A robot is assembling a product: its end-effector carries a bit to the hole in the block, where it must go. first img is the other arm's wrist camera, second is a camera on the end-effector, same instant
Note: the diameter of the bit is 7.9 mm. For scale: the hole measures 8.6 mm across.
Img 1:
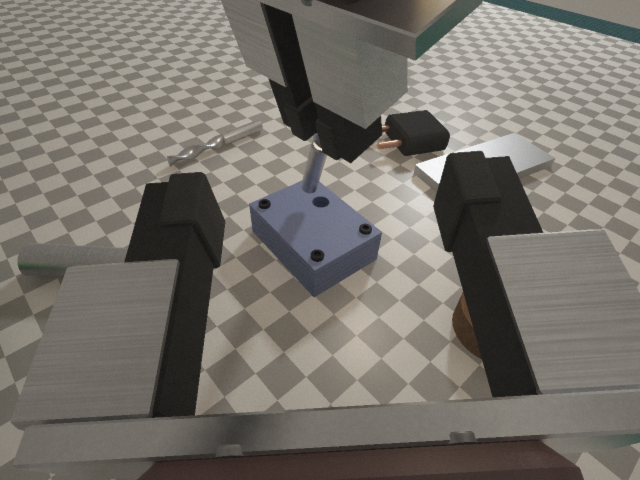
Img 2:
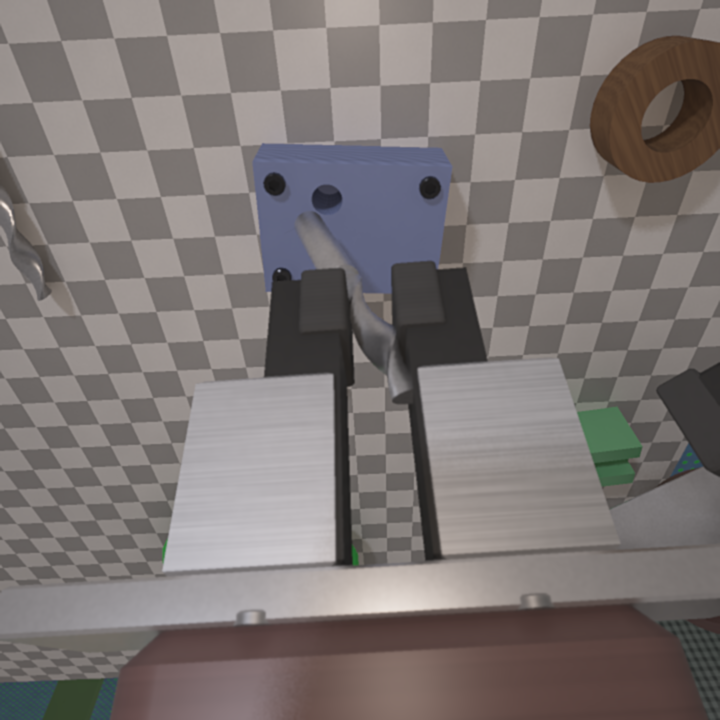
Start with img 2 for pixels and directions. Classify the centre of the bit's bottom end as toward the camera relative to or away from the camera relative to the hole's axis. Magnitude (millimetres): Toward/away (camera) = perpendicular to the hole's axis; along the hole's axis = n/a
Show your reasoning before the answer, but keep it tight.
Img 2: leading end at (307, 223), hole at (327, 200)
Img 1: leading end at (308, 187), hole at (320, 201)
Let g be the gap along the axis, d the offset away from img 2's camera, and s the offset to the right in img 2
s ≈ -4.3 mm
In img 2 it looks 6.7 mm out along the axis: 0.34 g + 0.94 d + 0.04 s = 6.7
In img 1 it looks 6.7 mm out along the axis: 0.77 g - 0.33 d - 0.55 s = 6.7
Solving: g = 7.6 mm, d = 4.6 mm
Final answer: 4.6 mm away
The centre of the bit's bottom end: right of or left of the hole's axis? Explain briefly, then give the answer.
Leading end at (307, 223), hole at (327, 200)
Gap along the axis ≈ 7.6 mm
Pushed straight in, it lands at (309, 213)
Its miss has a component of 15.5 px left
Scale that way ≈ 3.62 px/mm
Offset = 15.5 / 3.62 = 4.3 mm
Final answer: Left
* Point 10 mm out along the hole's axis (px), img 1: (321, 185)
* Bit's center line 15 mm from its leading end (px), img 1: (314, 168)
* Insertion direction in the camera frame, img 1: [-0.03, 0.70, 0.71]
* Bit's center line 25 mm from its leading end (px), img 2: (335, 269)
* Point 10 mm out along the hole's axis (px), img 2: (325, 213)
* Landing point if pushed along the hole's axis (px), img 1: (308, 199)
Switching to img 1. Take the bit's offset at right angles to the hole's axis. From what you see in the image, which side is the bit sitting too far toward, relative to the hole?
The left
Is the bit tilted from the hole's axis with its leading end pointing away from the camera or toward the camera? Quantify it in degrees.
16 degrees away
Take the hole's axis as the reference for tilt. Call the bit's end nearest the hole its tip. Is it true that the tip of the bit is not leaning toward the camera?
Yes
